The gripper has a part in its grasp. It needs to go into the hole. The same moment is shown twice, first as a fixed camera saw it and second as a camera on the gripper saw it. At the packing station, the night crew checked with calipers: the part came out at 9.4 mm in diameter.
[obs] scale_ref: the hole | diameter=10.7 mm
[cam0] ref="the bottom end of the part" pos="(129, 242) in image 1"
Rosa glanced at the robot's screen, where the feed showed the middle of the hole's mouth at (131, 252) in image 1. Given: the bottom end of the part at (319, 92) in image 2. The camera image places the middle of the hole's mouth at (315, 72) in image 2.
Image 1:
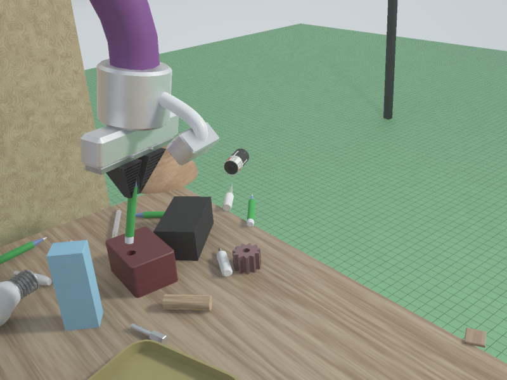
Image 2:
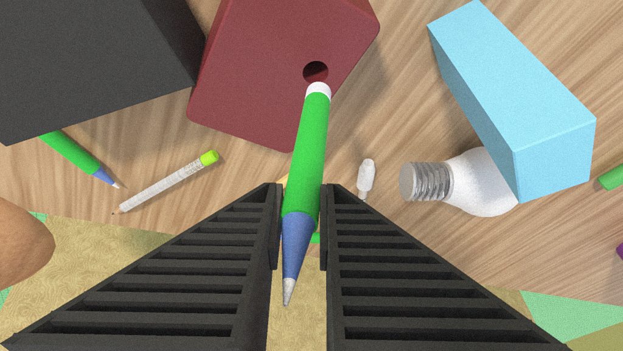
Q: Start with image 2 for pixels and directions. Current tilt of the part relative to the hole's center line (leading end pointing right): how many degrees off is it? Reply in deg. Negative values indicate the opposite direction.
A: 9

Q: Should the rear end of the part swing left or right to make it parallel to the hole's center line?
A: Right

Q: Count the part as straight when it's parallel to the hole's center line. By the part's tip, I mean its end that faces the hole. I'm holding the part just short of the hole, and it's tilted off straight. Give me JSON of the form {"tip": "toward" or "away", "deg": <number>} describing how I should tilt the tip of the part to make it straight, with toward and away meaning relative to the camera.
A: {"tip": "toward", "deg": 10}

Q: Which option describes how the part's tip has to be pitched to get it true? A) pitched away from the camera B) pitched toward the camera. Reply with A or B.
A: B
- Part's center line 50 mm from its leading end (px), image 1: (132, 200)
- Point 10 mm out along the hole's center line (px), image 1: (129, 245)
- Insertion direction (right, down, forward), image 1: [0.06, 0.90, 0.43]
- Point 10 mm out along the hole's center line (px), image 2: (318, 87)
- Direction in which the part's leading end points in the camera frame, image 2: [0.09, -0.65, 0.76]
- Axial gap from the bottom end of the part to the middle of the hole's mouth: 12.9 mm
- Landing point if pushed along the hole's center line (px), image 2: (315, 73)
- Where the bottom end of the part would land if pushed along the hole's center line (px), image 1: (130, 252)

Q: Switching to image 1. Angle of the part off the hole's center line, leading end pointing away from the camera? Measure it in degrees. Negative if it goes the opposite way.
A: -3

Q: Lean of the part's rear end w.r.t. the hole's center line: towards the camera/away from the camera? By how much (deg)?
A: Away, 3 degrees
